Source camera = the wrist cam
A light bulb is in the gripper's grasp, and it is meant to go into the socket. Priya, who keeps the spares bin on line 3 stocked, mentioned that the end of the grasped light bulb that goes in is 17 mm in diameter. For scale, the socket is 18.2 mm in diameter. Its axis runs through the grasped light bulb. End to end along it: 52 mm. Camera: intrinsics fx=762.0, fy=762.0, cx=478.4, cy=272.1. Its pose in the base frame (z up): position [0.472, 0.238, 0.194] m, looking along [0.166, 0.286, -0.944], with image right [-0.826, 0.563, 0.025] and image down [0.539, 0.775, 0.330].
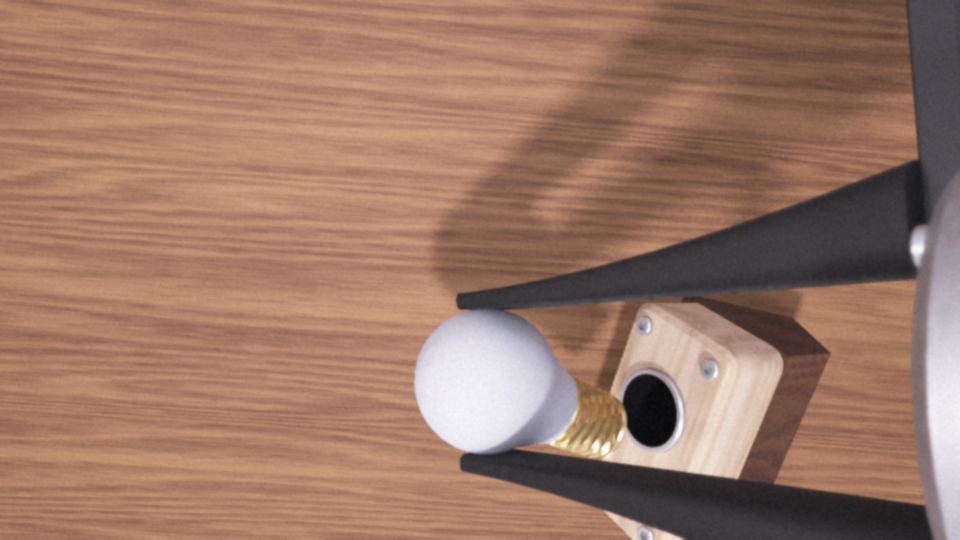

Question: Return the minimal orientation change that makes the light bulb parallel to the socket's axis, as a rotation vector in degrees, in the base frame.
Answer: [-14, 1, 17]

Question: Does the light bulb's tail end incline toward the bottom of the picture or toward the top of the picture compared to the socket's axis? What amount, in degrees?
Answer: 21.1° up

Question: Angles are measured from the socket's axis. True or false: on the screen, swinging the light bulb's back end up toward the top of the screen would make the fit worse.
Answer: True

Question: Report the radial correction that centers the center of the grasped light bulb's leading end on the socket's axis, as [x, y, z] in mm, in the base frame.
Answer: [-3.5, -2.4, 0.9]

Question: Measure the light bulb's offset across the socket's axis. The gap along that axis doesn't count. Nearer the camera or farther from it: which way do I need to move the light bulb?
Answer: Nearer the camera.

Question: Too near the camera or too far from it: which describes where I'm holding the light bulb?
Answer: Too far from it.

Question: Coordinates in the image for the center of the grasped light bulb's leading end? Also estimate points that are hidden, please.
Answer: x=601, y=427

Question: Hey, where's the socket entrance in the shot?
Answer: x=648, y=410

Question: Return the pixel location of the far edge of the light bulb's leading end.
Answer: x=579, y=429

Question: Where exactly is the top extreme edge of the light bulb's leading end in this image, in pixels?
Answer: x=604, y=397

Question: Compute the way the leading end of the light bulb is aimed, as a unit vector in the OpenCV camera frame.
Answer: [0.77, 0.39, 0.51]

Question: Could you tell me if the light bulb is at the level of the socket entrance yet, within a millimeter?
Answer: no

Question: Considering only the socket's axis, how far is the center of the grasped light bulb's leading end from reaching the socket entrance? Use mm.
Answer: 13 mm

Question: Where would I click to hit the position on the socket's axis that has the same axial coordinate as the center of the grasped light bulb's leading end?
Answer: x=609, y=414

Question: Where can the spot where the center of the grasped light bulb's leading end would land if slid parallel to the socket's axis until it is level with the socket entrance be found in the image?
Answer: x=640, y=422

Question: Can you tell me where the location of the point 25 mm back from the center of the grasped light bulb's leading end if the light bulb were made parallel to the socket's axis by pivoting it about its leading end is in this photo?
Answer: x=519, y=438
